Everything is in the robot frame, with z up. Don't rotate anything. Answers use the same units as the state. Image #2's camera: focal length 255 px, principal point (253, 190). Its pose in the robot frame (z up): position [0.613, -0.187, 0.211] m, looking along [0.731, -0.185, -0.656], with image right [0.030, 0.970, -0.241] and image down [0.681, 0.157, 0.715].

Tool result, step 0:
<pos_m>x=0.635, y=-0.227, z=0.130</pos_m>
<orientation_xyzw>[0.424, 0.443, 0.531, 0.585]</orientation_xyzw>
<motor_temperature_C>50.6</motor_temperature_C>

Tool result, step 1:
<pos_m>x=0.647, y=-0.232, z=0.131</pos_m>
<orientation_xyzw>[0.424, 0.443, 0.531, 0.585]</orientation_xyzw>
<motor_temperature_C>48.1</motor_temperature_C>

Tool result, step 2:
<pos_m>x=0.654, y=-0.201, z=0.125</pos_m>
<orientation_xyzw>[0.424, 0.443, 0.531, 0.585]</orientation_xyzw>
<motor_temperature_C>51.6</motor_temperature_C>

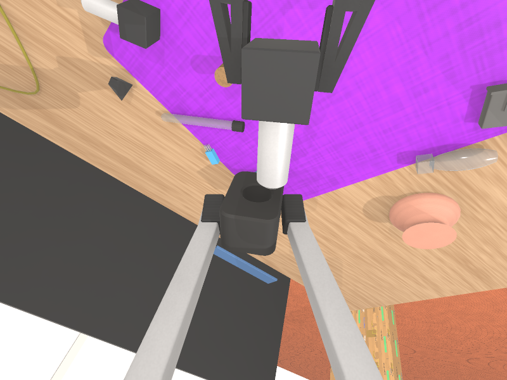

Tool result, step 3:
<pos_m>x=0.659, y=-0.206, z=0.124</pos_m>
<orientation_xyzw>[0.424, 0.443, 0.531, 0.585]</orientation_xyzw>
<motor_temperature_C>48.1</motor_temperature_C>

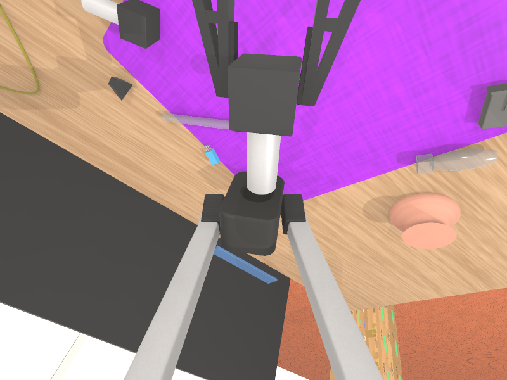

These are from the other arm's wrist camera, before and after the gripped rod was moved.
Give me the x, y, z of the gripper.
x=0.659, y=-0.206, z=0.124
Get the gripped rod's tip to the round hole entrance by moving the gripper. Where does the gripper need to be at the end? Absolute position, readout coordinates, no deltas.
x=0.659, y=-0.207, z=0.127
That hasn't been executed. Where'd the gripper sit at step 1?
x=0.647, y=-0.232, z=0.131
